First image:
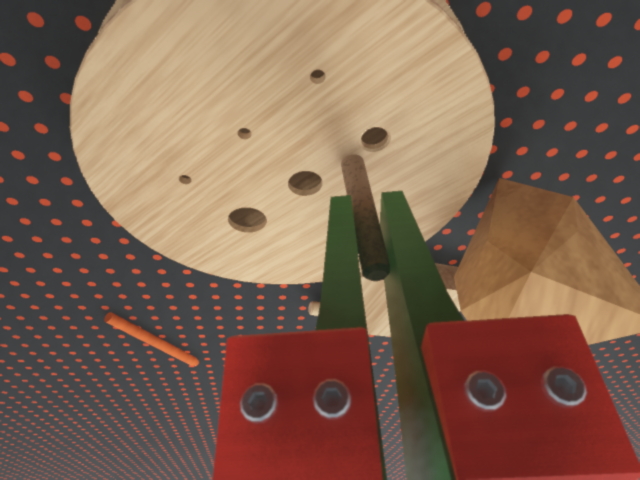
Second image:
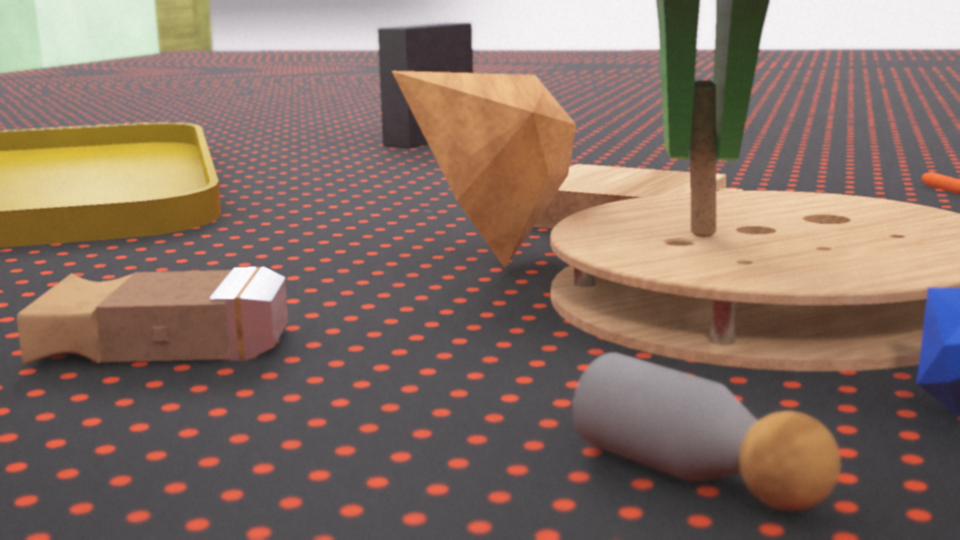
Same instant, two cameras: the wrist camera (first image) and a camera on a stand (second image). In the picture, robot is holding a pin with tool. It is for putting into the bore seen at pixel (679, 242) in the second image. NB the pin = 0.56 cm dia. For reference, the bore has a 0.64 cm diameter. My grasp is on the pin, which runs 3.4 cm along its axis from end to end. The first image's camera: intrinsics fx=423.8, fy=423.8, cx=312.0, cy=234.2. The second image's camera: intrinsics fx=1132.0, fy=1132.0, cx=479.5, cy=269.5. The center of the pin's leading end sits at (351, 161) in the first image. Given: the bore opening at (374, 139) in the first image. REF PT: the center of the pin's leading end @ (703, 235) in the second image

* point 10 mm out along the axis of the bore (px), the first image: (381, 169)
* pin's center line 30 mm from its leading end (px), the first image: (373, 259)
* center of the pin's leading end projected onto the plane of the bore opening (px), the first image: (351, 160)
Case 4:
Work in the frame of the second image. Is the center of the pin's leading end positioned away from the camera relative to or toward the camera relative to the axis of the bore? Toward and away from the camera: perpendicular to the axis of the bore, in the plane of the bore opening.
away
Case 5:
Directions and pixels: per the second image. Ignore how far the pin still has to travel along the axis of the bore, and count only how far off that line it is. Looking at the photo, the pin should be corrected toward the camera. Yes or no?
Yes
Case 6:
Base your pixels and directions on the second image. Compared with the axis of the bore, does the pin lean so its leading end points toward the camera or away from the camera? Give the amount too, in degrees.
away, 1.7°
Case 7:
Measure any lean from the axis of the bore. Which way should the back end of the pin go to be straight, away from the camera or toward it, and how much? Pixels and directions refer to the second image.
Away from the camera, 1.7 degrees.
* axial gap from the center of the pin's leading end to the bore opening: 0.2 mm
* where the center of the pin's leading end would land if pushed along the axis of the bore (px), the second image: (703, 236)
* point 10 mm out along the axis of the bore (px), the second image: (680, 196)
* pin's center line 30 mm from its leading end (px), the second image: (702, 99)
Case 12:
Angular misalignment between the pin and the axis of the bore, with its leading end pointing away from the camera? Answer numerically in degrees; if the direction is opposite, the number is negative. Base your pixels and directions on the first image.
1.3
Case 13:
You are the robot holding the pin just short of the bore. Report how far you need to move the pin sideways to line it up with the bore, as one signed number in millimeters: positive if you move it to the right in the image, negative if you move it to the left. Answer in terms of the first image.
+6.2 mm
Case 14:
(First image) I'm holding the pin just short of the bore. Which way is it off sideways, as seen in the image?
Left.
